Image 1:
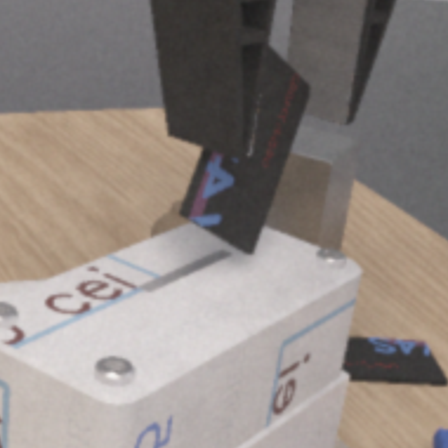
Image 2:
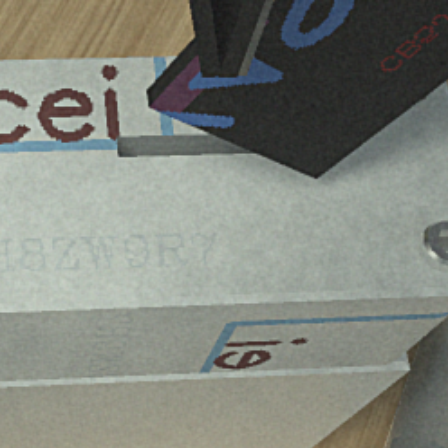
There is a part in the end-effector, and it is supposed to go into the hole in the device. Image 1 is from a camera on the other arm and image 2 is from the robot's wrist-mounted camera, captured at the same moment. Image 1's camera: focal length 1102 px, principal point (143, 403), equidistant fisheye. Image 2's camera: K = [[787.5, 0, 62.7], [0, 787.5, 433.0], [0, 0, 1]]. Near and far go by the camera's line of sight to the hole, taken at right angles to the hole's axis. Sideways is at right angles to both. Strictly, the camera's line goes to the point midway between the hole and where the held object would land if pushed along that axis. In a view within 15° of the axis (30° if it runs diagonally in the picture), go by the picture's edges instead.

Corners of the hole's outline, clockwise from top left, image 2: (116, 136), (322, 131), (326, 151), (118, 157)
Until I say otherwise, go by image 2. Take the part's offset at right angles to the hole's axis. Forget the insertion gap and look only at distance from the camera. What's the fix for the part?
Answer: Move it away from the camera.
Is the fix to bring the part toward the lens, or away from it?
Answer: Away from the lens, 5.6 mm.
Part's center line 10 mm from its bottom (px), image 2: (309, 73)
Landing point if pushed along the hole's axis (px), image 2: (218, 185)
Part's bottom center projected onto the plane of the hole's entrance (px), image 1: (211, 282)
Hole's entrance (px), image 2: (221, 144)
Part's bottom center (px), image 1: (217, 236)
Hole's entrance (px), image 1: (187, 269)
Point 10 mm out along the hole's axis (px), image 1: (194, 215)
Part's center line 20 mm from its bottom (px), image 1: (257, 124)
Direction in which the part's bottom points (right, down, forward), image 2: [-0.53, 0.34, 0.78]
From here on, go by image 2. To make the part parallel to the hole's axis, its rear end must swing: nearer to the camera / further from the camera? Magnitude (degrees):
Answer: 17.5 degrees nearer
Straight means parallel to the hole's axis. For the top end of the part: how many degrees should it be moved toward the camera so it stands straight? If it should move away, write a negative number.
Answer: +17.5°
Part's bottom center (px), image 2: (236, 139)
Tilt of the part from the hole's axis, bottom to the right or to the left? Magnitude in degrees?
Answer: 25.5 degrees left
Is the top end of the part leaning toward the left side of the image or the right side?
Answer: Right side
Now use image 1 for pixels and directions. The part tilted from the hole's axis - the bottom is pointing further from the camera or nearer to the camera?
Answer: Nearer
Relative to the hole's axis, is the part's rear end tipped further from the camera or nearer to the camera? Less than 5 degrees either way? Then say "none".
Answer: Further
